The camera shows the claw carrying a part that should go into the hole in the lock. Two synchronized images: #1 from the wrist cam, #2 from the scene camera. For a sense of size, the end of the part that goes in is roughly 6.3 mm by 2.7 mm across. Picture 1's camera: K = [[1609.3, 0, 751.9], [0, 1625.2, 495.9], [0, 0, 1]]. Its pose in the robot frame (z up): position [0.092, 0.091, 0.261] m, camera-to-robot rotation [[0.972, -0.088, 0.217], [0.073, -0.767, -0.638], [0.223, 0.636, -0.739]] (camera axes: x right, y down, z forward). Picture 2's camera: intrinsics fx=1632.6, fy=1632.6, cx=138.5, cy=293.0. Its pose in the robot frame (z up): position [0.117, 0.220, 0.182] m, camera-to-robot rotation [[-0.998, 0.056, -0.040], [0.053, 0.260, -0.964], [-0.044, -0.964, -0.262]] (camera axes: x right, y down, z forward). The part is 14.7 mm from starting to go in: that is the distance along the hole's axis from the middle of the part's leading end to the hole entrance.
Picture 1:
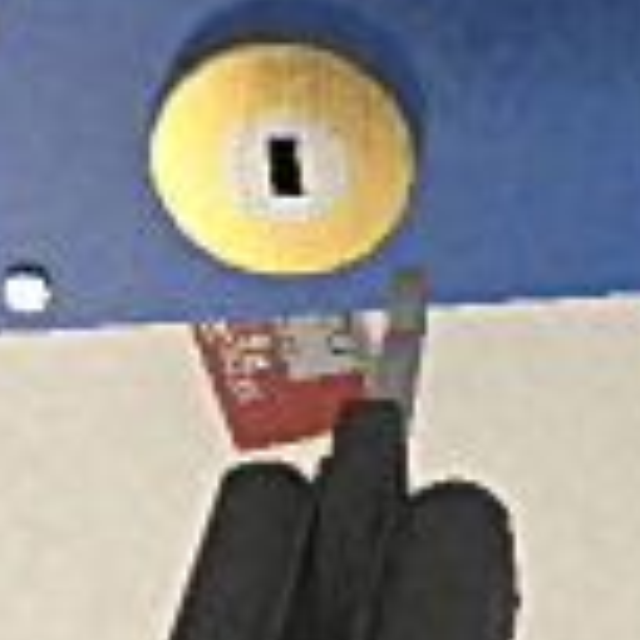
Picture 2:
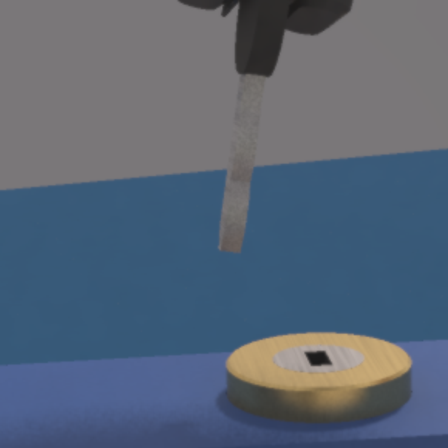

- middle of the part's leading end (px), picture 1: (413, 274)
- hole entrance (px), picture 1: (284, 167)
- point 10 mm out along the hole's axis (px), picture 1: (285, 220)
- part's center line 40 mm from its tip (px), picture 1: (359, 603)
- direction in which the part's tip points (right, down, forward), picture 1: [-0.04, -0.72, 0.70]
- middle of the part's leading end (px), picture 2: (229, 250)
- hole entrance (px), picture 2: (318, 358)
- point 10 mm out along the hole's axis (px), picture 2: (317, 286)
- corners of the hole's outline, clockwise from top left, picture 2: (303, 352), (325, 350), (333, 365), (311, 366)
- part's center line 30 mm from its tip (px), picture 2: (259, 25)
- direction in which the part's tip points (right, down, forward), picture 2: [-0.12, 0.98, 0.15]
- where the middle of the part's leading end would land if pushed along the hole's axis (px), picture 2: (232, 355)
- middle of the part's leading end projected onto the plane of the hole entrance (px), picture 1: (404, 195)
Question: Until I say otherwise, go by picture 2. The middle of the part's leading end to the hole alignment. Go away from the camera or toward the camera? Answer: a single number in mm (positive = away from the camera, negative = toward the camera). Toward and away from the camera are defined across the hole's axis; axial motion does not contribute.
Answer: -2
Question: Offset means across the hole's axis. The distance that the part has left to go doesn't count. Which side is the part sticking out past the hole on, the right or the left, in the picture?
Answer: left
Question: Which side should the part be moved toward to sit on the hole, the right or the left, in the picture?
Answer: right
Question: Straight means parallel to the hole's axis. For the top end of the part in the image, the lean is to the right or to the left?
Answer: right
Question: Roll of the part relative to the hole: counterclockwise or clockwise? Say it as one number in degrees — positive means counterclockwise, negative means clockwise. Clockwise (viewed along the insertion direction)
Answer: 0
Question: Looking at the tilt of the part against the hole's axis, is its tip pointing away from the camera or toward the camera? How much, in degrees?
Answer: toward, 7°
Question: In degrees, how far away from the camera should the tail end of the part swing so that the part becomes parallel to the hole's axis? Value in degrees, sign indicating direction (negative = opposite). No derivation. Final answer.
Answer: -7
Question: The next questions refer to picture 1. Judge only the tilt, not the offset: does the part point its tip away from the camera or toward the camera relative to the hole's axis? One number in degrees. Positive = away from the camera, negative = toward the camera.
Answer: -6
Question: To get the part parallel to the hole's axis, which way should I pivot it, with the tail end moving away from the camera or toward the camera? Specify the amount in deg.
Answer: toward, 6°
